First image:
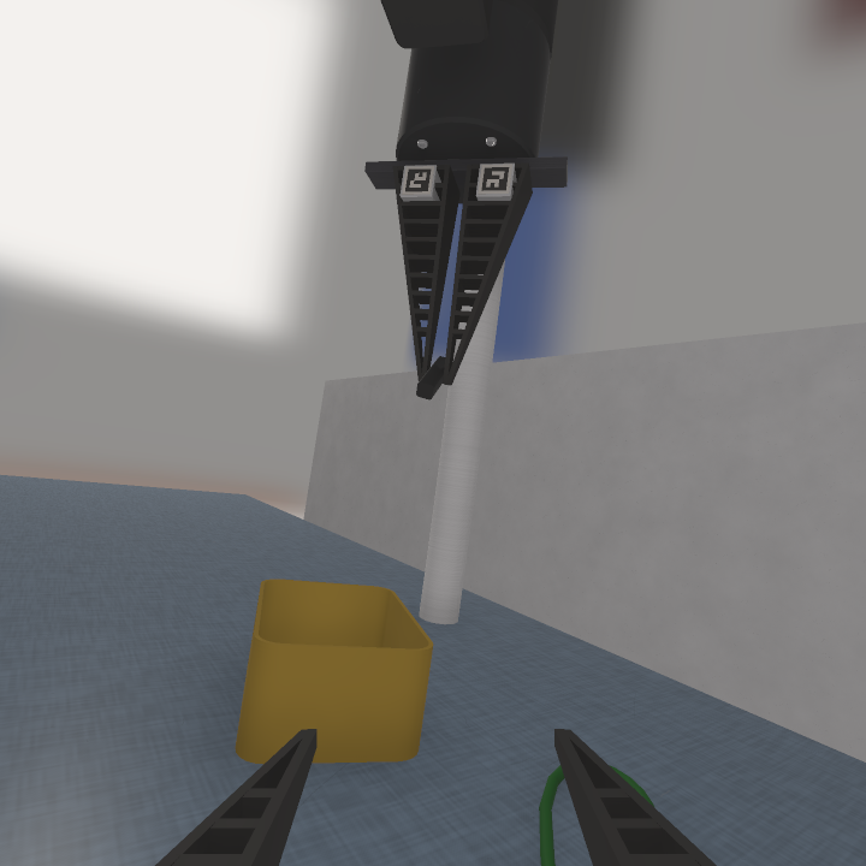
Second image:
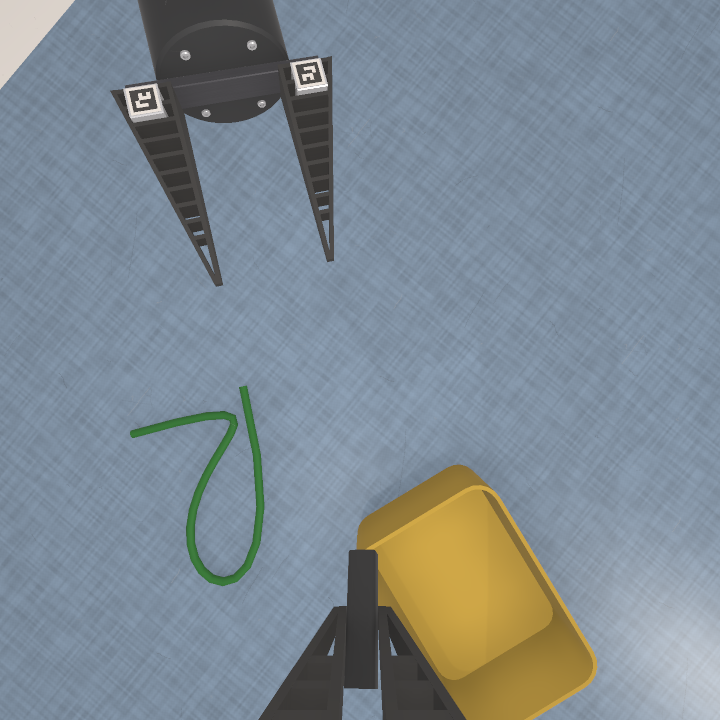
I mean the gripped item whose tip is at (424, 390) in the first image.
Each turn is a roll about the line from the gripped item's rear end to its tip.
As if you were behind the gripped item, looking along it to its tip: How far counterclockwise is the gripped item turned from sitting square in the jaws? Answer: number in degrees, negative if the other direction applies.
11
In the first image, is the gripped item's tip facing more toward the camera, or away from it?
toward
